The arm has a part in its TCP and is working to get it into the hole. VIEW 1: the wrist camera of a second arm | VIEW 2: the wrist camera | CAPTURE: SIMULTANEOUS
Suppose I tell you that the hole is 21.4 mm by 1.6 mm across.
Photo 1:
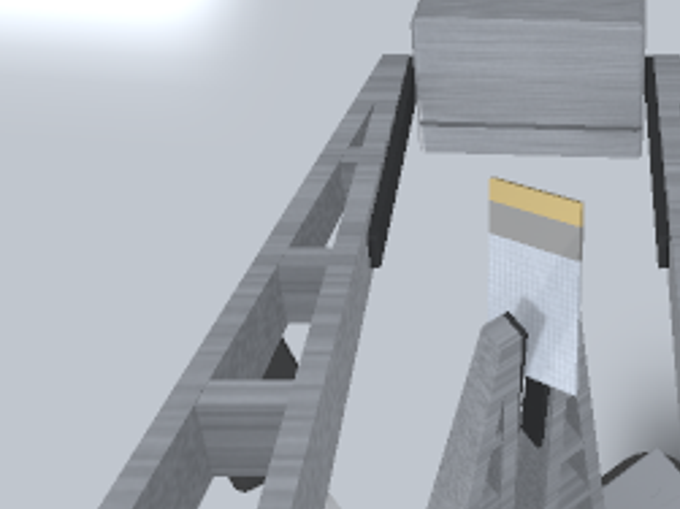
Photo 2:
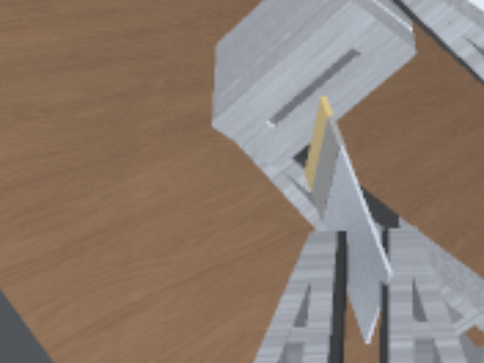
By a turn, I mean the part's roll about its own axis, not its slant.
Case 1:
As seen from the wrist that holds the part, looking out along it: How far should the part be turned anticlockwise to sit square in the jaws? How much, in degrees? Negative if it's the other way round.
13
